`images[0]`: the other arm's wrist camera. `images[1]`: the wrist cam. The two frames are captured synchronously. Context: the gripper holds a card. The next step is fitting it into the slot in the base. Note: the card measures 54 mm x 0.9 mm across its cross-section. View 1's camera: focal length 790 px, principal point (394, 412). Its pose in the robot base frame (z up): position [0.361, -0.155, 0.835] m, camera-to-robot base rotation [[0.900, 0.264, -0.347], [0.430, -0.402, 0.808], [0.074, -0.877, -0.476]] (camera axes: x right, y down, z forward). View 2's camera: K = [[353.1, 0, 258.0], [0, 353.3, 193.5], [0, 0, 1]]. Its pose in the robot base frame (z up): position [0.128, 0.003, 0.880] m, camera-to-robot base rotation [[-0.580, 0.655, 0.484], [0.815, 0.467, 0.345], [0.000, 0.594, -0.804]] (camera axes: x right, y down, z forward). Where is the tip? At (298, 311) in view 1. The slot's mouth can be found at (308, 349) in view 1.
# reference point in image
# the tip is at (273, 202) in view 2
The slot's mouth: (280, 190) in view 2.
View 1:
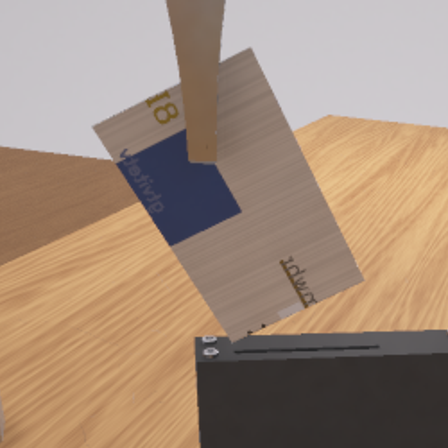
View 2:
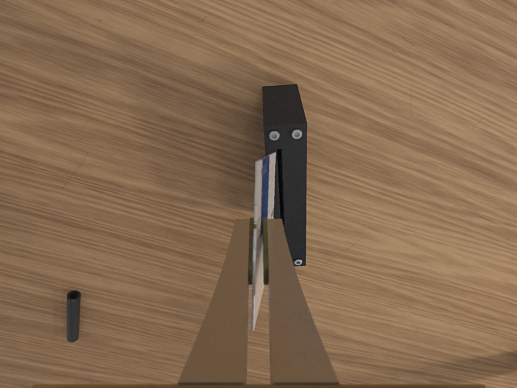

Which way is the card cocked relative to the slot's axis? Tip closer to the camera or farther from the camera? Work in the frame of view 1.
farther
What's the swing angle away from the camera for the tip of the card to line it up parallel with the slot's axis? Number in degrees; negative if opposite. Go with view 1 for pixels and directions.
-9
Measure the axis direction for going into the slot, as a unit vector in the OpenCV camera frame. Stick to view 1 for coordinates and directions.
[-0.07, 0.88, 0.48]
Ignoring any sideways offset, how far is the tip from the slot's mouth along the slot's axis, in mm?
17.5 mm
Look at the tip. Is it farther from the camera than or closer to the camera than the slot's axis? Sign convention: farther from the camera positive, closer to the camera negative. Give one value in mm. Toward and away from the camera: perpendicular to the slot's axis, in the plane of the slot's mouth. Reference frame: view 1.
-5.7
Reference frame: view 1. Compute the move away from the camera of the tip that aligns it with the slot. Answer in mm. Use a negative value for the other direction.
5.7
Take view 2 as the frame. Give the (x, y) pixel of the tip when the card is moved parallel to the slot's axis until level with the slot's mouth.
(272, 183)
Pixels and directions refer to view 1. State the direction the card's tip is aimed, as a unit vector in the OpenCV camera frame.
[0.37, 0.71, 0.60]
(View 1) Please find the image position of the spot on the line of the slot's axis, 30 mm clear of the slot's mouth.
(310, 274)
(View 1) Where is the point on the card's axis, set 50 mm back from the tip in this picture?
(230, 191)
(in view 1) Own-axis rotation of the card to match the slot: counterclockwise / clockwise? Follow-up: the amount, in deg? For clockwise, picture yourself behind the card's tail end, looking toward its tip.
counterclockwise, 4°
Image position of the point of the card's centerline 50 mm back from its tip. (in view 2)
(265, 222)
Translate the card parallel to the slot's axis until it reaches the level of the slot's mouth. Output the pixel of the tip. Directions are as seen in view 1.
(297, 355)
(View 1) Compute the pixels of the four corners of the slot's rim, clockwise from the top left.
(234, 350), (378, 345), (379, 348), (235, 353)
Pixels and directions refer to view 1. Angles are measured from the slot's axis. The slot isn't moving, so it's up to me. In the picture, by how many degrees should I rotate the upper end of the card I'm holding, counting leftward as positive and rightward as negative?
-27°
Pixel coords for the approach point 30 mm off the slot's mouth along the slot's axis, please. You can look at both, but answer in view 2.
(283, 223)
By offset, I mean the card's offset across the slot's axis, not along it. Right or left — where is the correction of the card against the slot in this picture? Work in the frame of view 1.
Right
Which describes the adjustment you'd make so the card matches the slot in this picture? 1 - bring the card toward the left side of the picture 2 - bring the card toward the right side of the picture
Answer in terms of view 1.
2
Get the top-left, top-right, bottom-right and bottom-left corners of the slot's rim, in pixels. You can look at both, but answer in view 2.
(276, 149), (281, 149), (284, 225), (280, 225)
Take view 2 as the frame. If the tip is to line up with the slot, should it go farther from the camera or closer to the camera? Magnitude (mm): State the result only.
farther, 5.1 mm
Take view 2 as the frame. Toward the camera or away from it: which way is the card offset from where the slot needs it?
Toward
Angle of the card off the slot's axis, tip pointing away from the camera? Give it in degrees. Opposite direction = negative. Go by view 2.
28
